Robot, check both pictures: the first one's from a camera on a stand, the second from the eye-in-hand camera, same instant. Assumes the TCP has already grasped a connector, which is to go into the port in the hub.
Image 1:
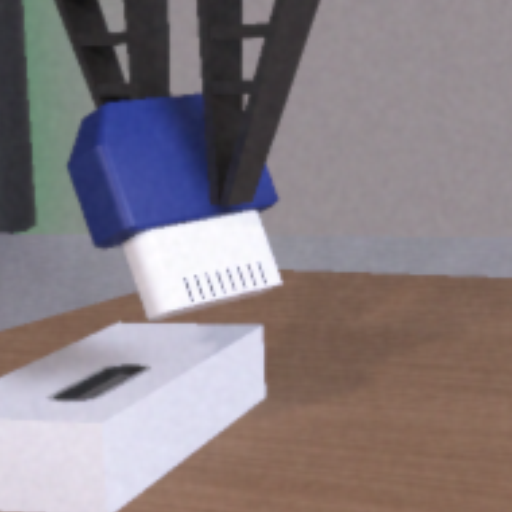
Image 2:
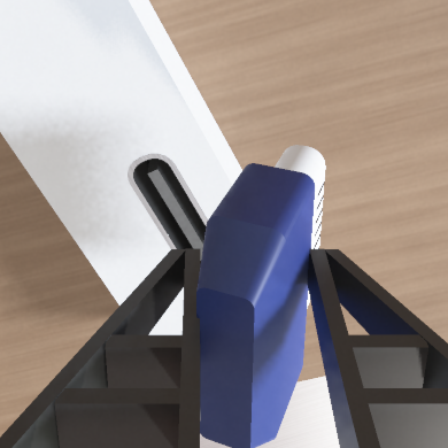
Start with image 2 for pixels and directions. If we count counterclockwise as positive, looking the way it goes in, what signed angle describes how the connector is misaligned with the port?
-27°
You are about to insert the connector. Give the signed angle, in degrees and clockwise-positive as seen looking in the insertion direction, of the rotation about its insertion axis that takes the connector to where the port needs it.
-27°
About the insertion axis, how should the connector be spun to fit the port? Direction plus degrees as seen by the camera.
CCW 27°
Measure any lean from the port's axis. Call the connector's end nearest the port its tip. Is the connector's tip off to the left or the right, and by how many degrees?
The right, 23°
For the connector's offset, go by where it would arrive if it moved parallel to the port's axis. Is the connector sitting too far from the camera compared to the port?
No
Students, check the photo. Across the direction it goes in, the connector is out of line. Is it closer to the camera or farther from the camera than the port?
Closer
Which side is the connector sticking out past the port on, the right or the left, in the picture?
right
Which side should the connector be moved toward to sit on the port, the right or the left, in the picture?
left
